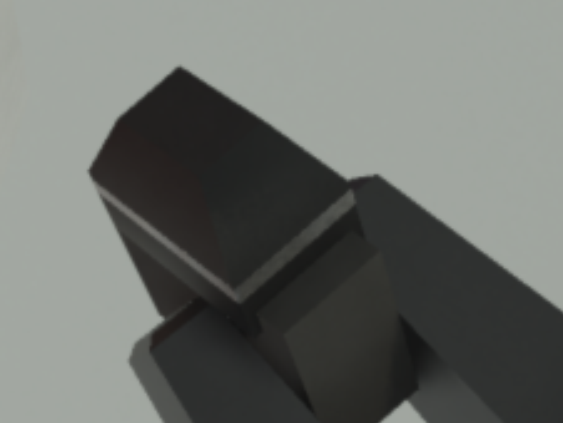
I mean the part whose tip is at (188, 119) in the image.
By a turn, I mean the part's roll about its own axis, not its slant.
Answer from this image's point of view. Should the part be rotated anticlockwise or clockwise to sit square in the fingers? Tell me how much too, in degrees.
3 degrees clockwise

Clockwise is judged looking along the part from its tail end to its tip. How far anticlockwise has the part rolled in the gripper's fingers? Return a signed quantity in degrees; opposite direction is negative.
-3
